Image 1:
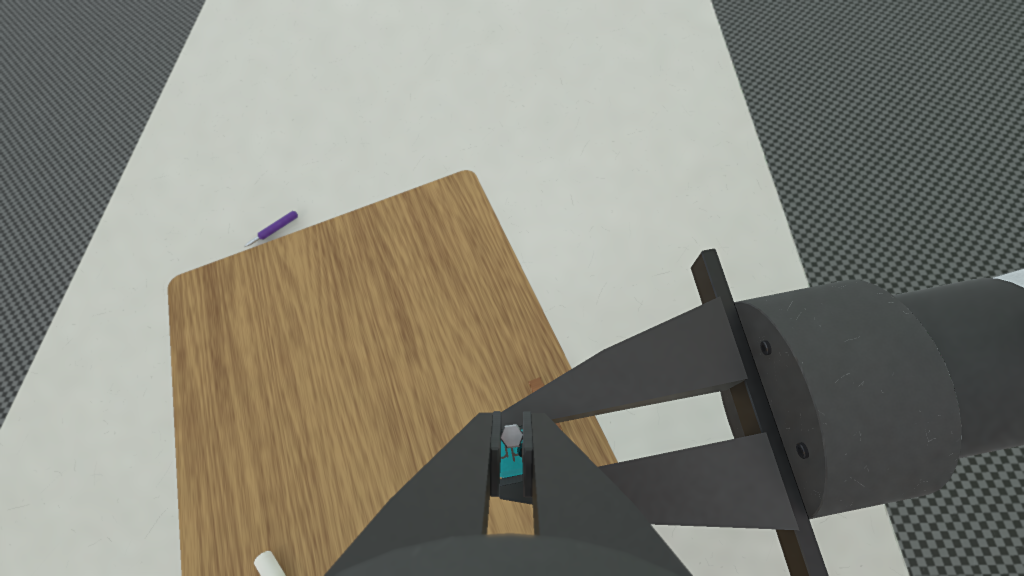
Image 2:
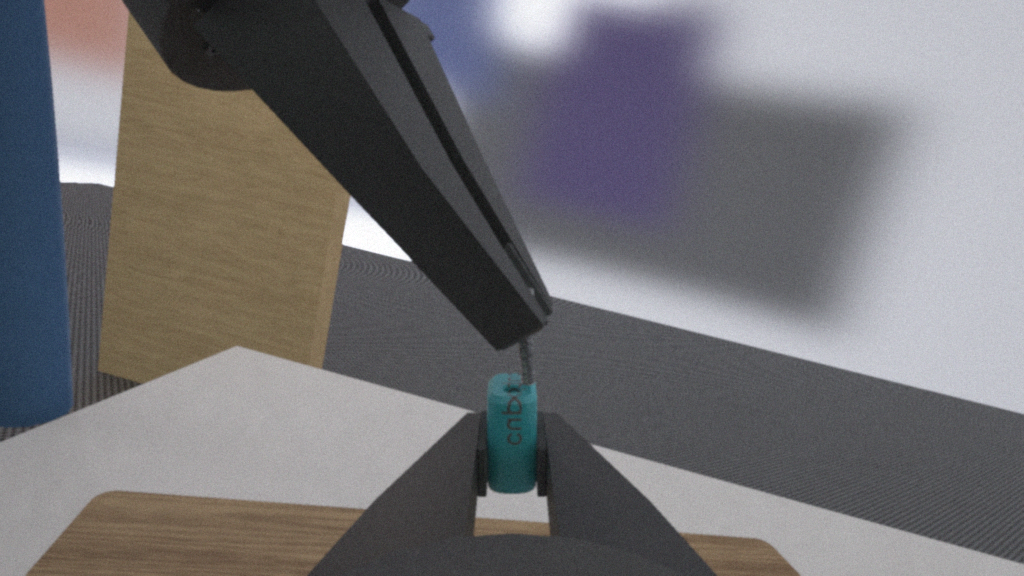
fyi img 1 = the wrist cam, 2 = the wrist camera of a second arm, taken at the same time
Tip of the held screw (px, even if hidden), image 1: (511,438)
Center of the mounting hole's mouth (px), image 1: (524,450)
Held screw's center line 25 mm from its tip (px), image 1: (511,436)
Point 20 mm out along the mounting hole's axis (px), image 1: (522,445)
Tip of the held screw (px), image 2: (528,383)
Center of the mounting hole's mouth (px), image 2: (511,388)
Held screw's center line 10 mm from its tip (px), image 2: (525,349)
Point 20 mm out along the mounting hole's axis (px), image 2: (511,318)
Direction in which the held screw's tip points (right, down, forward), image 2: [0.07, 0.96, 0.25]
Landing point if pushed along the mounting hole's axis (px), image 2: (528,383)
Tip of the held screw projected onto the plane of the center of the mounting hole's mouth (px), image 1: (511,438)

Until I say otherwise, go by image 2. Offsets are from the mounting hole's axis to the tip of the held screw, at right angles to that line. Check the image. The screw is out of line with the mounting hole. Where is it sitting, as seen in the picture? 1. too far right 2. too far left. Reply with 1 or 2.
1

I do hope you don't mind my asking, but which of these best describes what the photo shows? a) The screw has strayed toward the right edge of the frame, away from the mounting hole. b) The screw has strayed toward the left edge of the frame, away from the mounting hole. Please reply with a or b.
a

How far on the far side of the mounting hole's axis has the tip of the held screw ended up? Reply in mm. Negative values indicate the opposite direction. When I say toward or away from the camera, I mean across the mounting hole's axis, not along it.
3.5

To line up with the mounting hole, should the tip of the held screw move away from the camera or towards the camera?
Towards

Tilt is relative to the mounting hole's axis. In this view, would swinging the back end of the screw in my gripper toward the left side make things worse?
Yes

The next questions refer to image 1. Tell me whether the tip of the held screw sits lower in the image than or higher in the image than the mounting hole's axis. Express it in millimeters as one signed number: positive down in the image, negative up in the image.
-3.8

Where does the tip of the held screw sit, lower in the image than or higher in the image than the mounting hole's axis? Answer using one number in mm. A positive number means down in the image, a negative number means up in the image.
-3.8
